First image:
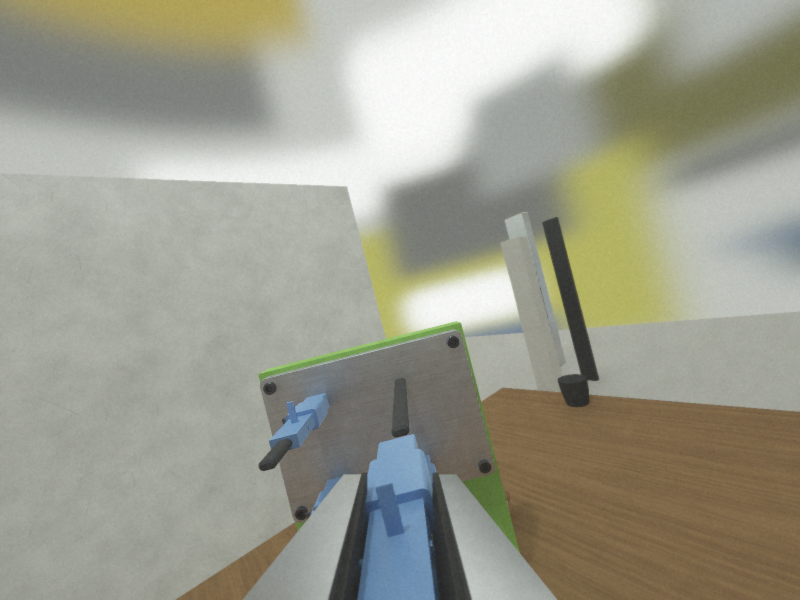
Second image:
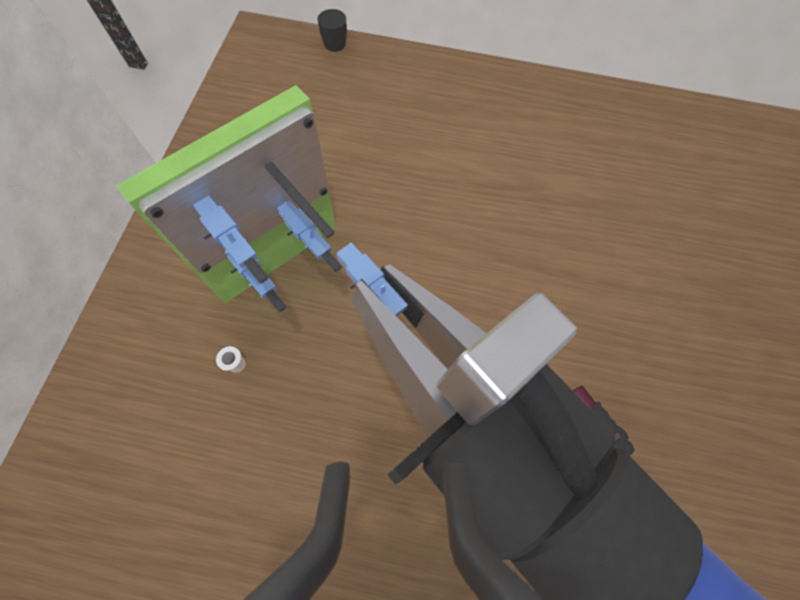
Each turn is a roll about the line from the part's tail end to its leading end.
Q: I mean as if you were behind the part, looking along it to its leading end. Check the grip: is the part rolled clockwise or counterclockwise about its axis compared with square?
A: Counterclockwise
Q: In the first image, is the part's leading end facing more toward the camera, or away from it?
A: Away
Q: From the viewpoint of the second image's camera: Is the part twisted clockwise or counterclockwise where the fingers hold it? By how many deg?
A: 14° counterclockwise
